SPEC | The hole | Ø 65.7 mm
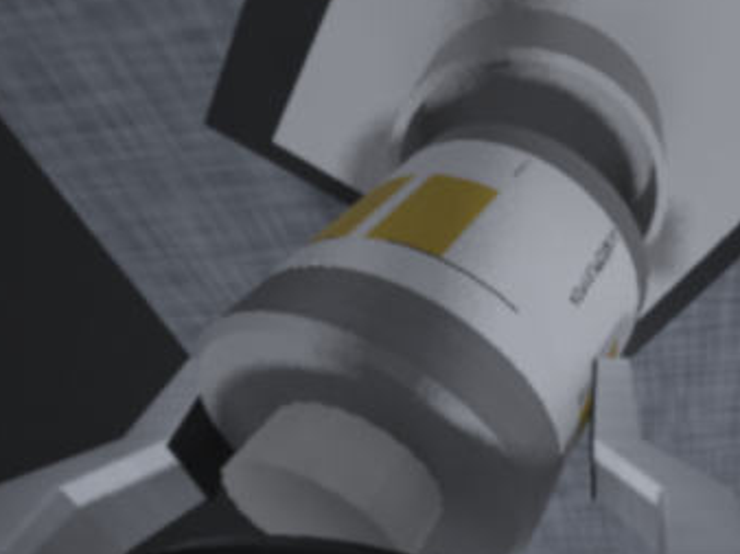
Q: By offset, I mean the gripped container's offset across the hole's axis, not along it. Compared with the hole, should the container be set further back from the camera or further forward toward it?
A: Further forward
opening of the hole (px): (530, 193)
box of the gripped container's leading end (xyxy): [414, 130, 642, 343]
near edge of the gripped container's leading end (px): (543, 139)
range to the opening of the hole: 17.3 cm
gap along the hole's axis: 16.6 mm
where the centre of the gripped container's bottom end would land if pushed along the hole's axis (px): (532, 213)
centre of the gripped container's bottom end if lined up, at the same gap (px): (523, 229)
